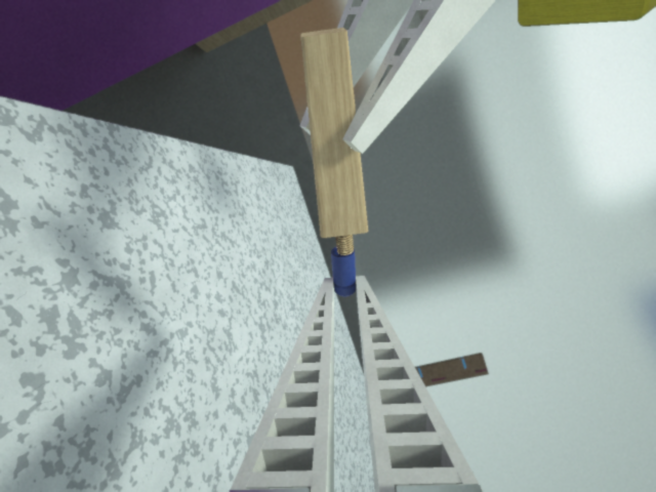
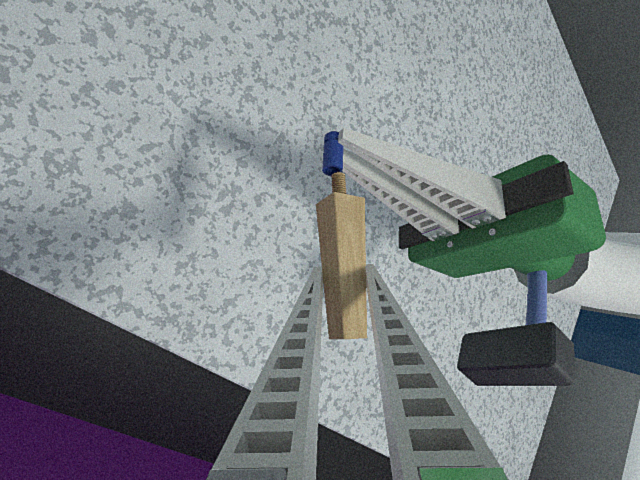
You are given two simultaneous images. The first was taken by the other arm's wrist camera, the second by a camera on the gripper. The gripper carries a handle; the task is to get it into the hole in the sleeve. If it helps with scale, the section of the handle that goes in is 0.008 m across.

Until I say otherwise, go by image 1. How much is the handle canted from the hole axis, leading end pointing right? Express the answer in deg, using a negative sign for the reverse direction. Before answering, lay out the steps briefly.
Leading end at (345,250)
50 mm back along its center line: (334,146)
If it were straight, that would be at (338,140)
The difference has a component of 4.4 px left
At about 2.58 px/mm, that's 4.4 / 2.58 = 1.7 mm
Its rear end leans asin(1.7 / 50) = 2° that way, so its leading end points right
Answer: 2
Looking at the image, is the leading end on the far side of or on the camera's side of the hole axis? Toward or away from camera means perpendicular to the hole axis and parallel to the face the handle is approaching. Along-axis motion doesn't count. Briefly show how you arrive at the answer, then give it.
Image 1: leading end at (345,250), hole at (342,251)
Image 2: leading end at (338,175), hole at (332,171)
Let g be the gap along the axis, d the offset away from image 1's camera, and s the offset to the right in image 1
s ≈ 1.3 mm
In image 1 it looks 0.4 mm out along the axis: 0.87 g + 0.5 d = 0.4
In image 2 it looks 3.3 mm across the axis (right is positive): -0.83 d + 0.55 s = 3.3
Solving: g = 2.2 mm, d = -3.1 mm
Answer: camera's side
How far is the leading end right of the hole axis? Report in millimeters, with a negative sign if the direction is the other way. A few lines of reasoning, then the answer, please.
Leading end at (345,250), hole at (342,251)
Gap along the axis ≈ 2.3 mm
Pushed straight in, it lands at (345,254)
Its miss has a component of 2.8 px right
Scale that way ≈ 2.11 px/mm
Offset = 2.8 / 2.11 = 1.3 mm
Answer: 1.3
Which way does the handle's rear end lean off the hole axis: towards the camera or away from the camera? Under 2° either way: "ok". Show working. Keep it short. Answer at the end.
Leading end at (345,250)
50 mm back along its center line: (334,146)
If it were straight, that would be at (338,140)
The difference has a component of 3.8 px towards the camera
At about 0.57 px/mm, that's 3.8 / 0.57 = 6.7 mm
Its rear end leans asin(6.7 / 50) = 8° that way, so its leading end points away from the camera
Answer: towards
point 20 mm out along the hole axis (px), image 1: (340,212)
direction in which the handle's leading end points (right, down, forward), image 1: [0.11, 0.80, 0.59]
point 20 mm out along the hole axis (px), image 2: (330,203)
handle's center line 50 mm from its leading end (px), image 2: (343,264)
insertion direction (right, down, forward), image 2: [0.05, -0.93, 0.35]
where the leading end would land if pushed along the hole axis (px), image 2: (338,171)
